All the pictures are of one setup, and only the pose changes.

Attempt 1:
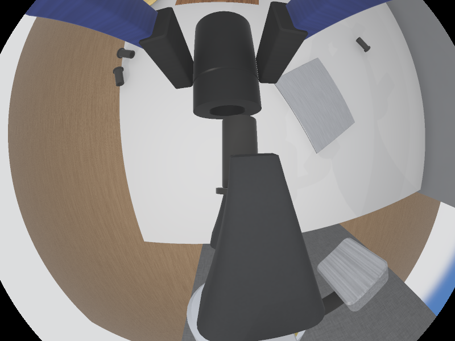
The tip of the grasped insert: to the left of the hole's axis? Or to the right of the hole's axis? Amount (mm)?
right, 4.4 mm
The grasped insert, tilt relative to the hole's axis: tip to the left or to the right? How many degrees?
right, 2°
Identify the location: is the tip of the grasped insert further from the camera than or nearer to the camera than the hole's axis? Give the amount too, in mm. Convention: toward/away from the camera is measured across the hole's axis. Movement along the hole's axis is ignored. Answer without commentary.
further, 3.0 mm
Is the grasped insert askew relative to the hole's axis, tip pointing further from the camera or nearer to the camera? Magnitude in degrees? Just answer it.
further, 9°
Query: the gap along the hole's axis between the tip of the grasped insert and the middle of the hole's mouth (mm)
3.8 mm

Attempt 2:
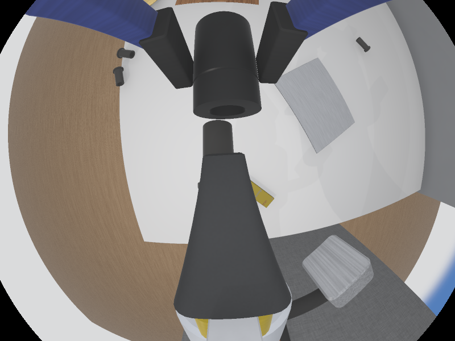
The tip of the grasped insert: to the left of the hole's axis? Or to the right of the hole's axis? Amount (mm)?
left, 4.5 mm
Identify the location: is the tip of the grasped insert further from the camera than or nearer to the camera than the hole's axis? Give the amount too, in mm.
further, 13.8 mm
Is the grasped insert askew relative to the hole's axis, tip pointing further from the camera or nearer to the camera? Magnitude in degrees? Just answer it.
further, 16°
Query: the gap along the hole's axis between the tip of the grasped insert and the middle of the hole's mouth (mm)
3.4 mm

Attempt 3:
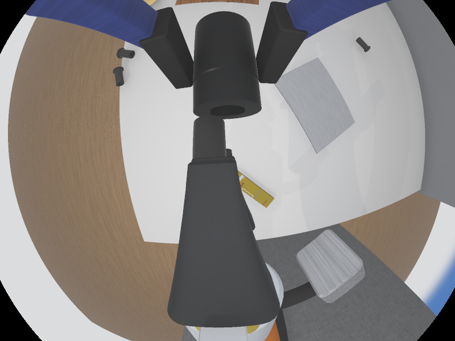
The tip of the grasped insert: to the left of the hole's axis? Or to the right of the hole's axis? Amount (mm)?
left, 7.7 mm
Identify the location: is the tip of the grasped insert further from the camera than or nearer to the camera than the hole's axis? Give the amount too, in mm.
further, 9.3 mm
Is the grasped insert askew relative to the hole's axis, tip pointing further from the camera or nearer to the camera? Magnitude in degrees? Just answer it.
further, 20°
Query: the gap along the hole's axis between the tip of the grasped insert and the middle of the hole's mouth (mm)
2.7 mm

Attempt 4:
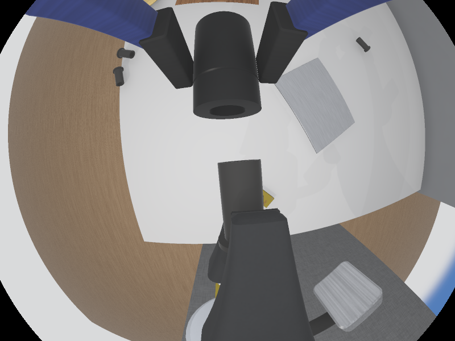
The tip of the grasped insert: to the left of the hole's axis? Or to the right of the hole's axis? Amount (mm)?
right, 3.1 mm
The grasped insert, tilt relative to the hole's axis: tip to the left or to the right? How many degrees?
left, 2°
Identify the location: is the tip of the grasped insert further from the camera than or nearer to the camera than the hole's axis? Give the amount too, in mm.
nearer, 9.7 mm
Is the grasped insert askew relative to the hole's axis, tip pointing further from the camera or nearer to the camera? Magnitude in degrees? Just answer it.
0°
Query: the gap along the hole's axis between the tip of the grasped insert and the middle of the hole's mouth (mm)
19.1 mm

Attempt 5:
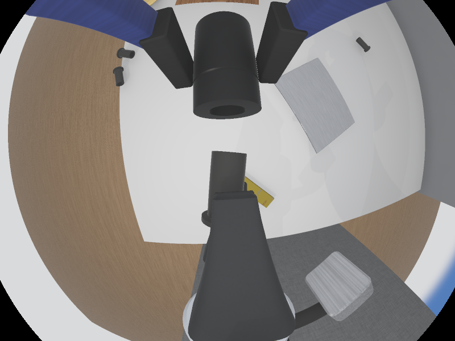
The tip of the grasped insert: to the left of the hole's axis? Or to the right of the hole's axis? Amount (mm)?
left, 0.1 mm
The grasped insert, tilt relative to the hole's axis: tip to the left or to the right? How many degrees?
right, 8°
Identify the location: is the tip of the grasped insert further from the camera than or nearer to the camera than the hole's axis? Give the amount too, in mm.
further, 1.9 mm
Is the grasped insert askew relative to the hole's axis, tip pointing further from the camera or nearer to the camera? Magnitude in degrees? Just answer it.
0°
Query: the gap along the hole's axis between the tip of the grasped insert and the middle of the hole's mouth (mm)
15.9 mm

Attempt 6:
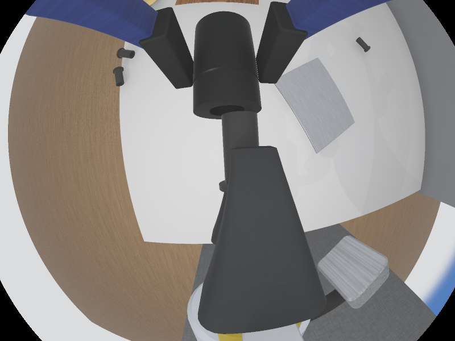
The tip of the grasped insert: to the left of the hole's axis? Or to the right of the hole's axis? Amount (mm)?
right, 4.5 mm
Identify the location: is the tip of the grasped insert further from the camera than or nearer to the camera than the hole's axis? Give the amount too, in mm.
0.0 mm
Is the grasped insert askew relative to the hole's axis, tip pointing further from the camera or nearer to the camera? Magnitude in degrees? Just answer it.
nearer, 3°
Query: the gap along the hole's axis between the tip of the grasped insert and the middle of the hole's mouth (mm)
1.9 mm

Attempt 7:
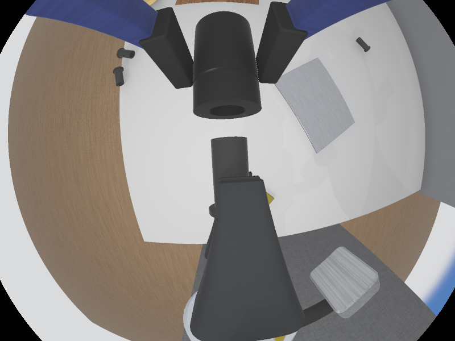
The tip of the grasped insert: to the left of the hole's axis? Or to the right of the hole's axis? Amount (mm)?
0.0 mm
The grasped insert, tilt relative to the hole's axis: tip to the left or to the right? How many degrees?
0°
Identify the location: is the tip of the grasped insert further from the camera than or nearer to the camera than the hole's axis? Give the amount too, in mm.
0.0 mm
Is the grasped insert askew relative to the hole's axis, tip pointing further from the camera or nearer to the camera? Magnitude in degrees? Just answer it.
0°
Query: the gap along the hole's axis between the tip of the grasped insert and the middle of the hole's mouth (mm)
10.9 mm

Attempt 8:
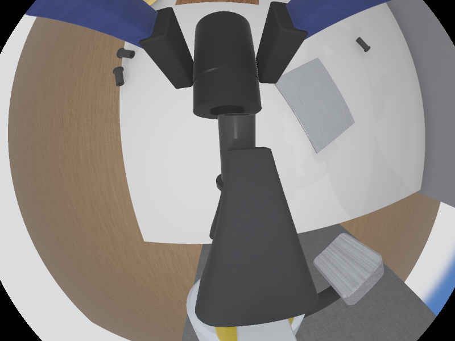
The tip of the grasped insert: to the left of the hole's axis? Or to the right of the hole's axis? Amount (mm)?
right, 3.4 mm
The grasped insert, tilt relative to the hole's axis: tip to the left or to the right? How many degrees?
right, 1°
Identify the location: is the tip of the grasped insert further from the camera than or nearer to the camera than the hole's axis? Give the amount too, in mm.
nearer, 3.5 mm
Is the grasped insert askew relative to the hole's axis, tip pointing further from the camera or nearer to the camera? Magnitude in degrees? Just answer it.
nearer, 20°
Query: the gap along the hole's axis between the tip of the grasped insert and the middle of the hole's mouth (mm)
2.5 mm
